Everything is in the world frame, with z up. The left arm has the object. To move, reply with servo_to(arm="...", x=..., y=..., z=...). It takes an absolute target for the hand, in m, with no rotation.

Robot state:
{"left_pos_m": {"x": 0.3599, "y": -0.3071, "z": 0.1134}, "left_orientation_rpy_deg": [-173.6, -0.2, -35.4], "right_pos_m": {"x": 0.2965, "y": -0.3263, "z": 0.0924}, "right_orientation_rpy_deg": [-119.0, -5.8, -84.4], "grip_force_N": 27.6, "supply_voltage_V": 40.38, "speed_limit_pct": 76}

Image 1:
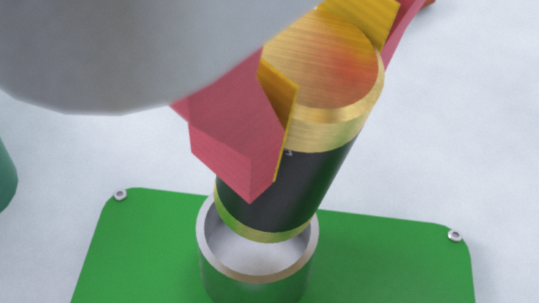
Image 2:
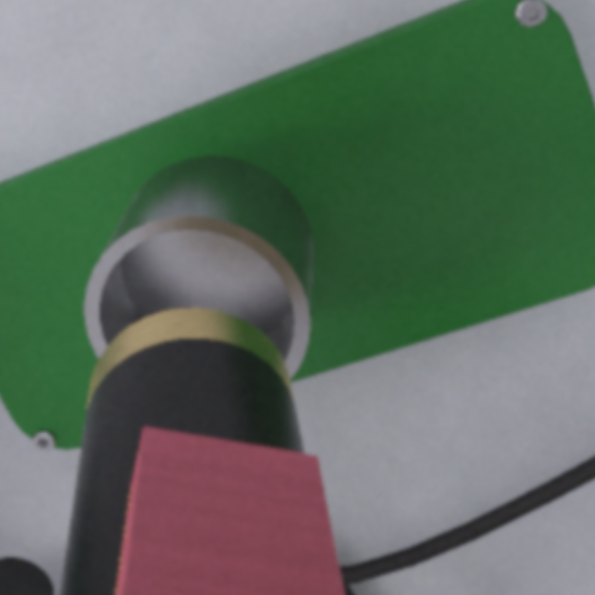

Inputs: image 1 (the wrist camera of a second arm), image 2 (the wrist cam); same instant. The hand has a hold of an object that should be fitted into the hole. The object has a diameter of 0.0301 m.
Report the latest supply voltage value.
40.38 V
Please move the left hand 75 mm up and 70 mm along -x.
servo_to(arm="left", x=0.2899, y=-0.3071, z=0.1884)
